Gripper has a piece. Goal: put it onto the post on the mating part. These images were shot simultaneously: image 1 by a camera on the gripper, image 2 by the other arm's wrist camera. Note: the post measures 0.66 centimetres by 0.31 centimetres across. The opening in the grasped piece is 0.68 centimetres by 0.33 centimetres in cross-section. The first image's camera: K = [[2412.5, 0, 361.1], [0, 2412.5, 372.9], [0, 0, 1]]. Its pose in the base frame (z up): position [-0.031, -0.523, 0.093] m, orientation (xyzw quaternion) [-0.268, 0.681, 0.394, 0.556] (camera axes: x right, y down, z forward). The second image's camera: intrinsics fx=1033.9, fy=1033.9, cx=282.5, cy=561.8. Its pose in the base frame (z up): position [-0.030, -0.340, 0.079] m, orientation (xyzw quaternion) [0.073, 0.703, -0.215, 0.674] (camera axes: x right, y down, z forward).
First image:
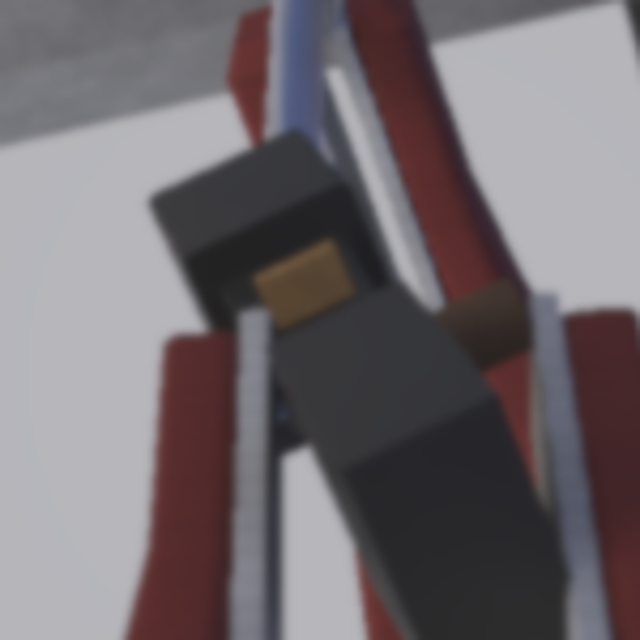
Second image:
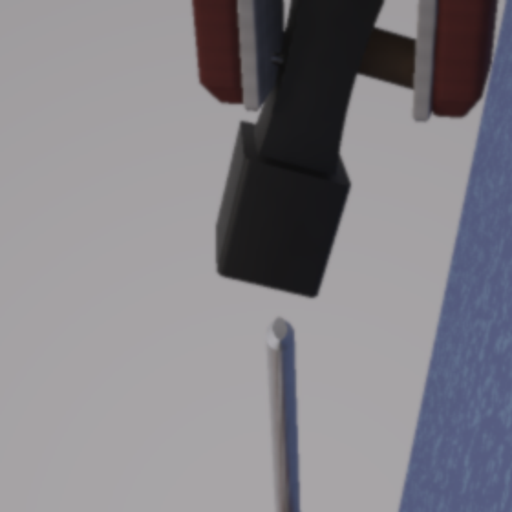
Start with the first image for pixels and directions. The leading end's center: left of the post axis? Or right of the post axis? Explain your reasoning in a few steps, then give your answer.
Leading end at (265, 258), post at (292, 200)
Gap along the axis ≈ 7.1 mm
Pushed straight on, it lands at (268, 198)
Its miss has a component of 23.3 px left
Scale that way ≈ 16.2 px/mm
Offset = 23.3 / 16.2 = 1.4 mm
Final answer: Left

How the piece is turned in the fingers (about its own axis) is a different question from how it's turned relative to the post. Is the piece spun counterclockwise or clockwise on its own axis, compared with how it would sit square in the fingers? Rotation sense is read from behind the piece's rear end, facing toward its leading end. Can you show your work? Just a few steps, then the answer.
Across its leading end, its midline runs from (188, 294) to (342, 221)
Square in the fingers, that would run from (182, 270) to (347, 245)
So it's rolled about 18° counterclockwise
Final answer: Counterclockwise

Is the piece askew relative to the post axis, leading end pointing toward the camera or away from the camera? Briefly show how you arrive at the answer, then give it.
Leading end at (265, 258)
30 mm back along its center line: (403, 459)
If it were straight, that would be at (248, 573)
The difference has a component of 101.7 px toward the camera
At about 16.47 px/mm, that's 101.7 / 16.47 = 6.2 mm
Its rear end leans asin(6.2 / 30) = 12° that way, so its leading end points away from the camera
Final answer: Away

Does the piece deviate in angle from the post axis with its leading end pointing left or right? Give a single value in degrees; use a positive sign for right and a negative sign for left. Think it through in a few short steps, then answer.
Leading end at (265, 258)
30 mm back along its center line: (403, 459)
If it were straight, that would be at (248, 573)
The difference has a component of 148.6 px right
At about 20.59 px/mm, that's 148.6 / 20.59 = 7.2 mm
Its rear end leans asin(7.2 / 30) = 14° that way, so its leading end points left
Final answer: -14
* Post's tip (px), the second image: (279, 328)
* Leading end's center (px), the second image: (264, 262)
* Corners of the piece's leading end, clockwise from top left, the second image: (214, 228), (306, 251), (317, 300), (215, 276)
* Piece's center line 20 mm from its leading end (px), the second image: (320, 52)
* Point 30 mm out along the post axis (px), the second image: (266, 15)
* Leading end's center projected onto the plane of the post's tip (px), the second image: (267, 326)
